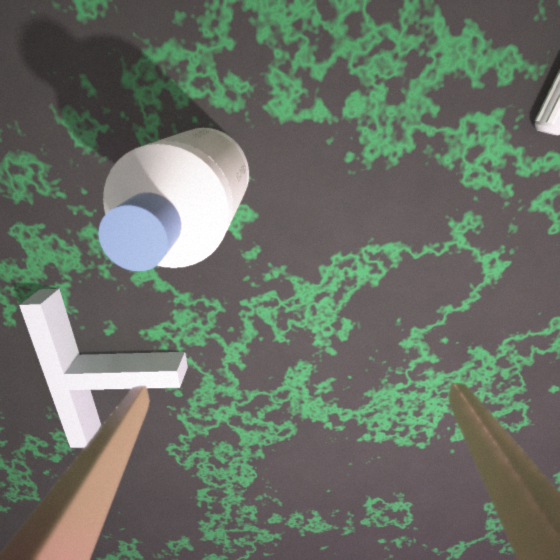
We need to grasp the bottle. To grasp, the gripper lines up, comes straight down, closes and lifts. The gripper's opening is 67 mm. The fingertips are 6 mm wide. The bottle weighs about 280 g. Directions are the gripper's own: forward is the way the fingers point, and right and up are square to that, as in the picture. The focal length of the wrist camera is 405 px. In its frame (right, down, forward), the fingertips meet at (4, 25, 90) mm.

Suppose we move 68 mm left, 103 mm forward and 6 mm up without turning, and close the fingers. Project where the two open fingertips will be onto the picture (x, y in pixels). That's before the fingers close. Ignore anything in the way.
(70, 232) and (216, 229)

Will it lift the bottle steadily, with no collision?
Yes.

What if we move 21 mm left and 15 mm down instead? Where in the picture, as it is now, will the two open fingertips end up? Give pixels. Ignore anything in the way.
(74, 442) and (352, 441)

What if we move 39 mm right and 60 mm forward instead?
(311, 280) and (503, 277)
